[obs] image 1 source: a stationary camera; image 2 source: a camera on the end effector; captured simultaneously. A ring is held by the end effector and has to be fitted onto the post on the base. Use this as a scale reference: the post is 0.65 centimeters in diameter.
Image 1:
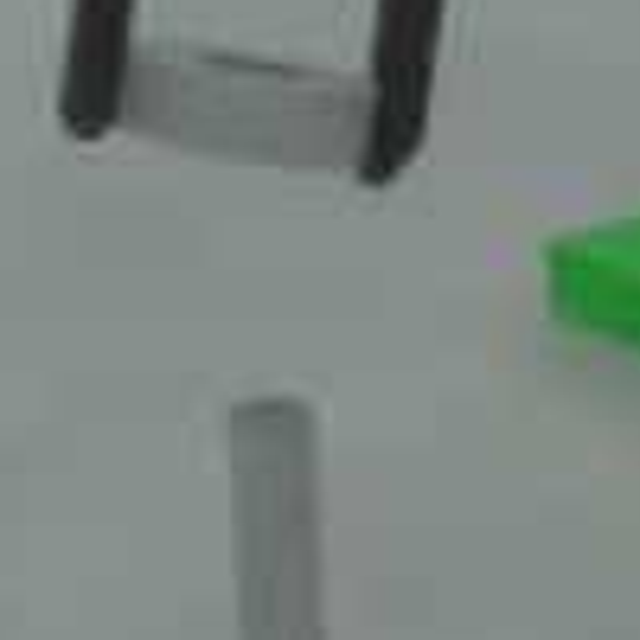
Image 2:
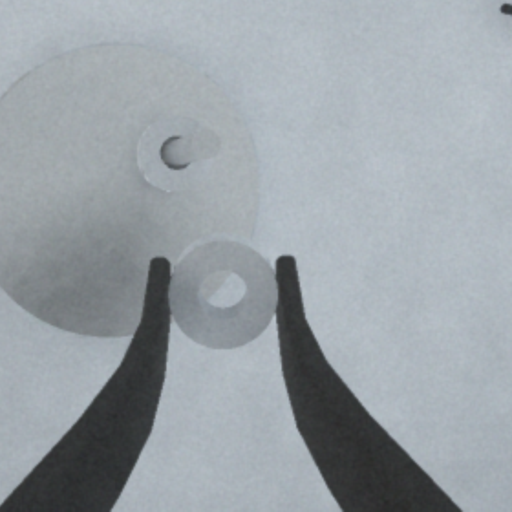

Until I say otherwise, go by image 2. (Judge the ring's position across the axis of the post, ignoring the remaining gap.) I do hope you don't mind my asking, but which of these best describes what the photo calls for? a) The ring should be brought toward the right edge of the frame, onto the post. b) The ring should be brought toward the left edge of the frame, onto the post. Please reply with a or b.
b
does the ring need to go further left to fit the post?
yes
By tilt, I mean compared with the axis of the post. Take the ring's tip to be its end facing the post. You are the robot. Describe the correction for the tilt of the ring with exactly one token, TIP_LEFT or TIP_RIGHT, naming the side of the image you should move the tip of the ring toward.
TIP_LEFT
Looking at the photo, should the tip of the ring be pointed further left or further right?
It should be pointed further left.
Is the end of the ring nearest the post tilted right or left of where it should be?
right
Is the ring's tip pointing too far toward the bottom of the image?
No
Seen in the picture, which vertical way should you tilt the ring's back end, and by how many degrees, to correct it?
Up, 10°
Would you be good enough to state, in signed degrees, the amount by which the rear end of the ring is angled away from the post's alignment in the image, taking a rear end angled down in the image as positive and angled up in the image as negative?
+10°
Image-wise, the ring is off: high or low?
Low
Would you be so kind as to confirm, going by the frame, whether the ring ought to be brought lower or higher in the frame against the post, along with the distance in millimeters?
Higher, 27.5 mm
